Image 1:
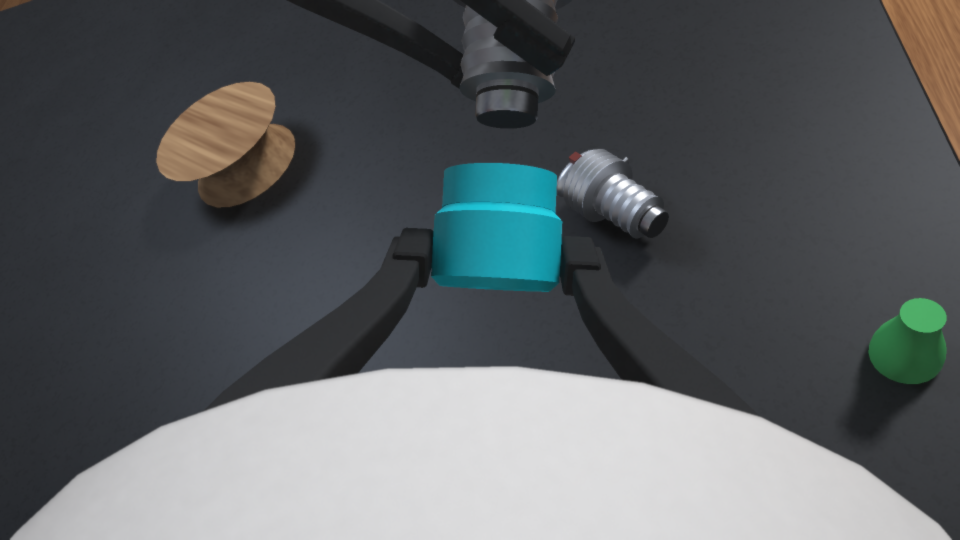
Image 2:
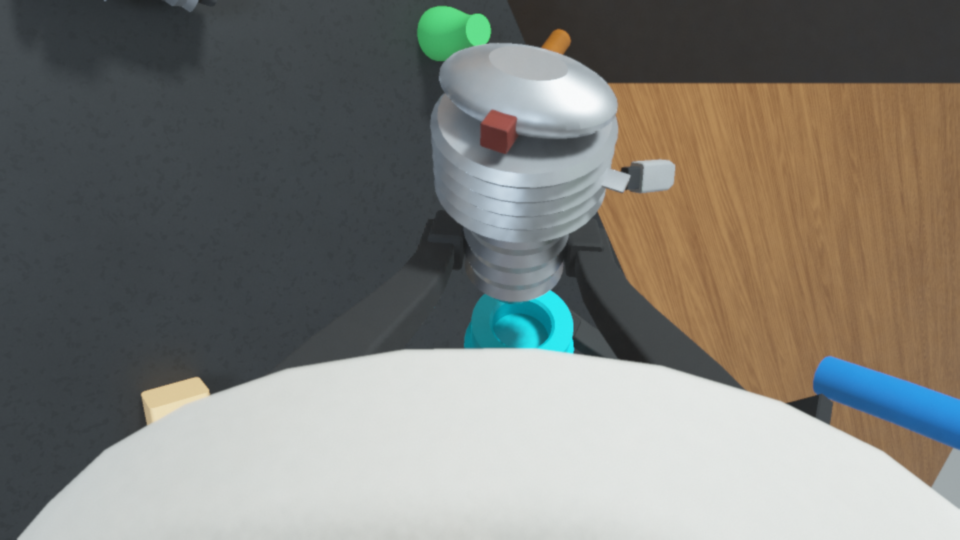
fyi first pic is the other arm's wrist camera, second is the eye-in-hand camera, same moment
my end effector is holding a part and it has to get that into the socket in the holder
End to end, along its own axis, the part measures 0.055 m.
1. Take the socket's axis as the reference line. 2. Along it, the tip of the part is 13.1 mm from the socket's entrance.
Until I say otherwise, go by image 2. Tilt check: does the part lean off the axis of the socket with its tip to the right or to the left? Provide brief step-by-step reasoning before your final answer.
Tip at (512, 280)
50 mm back along its center line: (526, 90)
If it were straight, that would be at (537, 90)
The difference has a component of 11.3 px to the left
At about 6.25 px/mm, that's 11.3 / 6.25 = 1.8 mm
Its rear end leans asin(1.8 / 50) = 2° that way, so its tip points to the right
Final answer: Right
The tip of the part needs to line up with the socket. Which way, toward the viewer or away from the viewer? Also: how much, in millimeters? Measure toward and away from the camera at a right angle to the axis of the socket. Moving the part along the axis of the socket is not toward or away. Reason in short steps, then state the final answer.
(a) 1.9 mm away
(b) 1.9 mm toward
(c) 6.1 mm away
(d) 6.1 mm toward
Image 2: tip at (512, 280), socket at (522, 322)
Image 1: tip at (506, 119), socket at (500, 175)
Let g be the gap along the axis, d the offset away from image 2's camera, and s the offset to the right in image 2
s ≈ -3.7 mm
In image 2 it looks 8.8 mm out along the axis: 0.56 g + 0.83 d + 0.02 s = 8.8
In image 1 it looks 12.0 mm out along the axis: 0.98 g - 0.06 d + 0.19 s = 12.0
Solving: g = 13.1 mm, d = 1.9 mm
Final answer: b
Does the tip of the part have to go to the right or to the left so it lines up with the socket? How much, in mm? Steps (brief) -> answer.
Tip at (512, 280), socket at (522, 322)
Gap along the axis ≈ 13.1 mm
Pushed straight in, it lands at (507, 313)
Its miss has a component of 15.5 px to the left
Scale that way ≈ 4.26 px/mm
Offset = 15.5 / 4.26 = 3.6 mm
Final answer: Right, 3.6 mm
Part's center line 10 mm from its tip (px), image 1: (507, 75)
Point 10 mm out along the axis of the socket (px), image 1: (502, 128)
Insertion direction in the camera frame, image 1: [-0.05, 1.00, -0.05]
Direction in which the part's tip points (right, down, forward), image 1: [-0.04, 1.00, -0.08]
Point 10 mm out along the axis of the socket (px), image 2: (526, 297)
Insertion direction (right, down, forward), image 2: [-0.04, 0.62, 0.78]
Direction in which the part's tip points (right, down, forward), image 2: [-0.01, 0.62, 0.78]
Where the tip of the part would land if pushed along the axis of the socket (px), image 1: (503, 179)
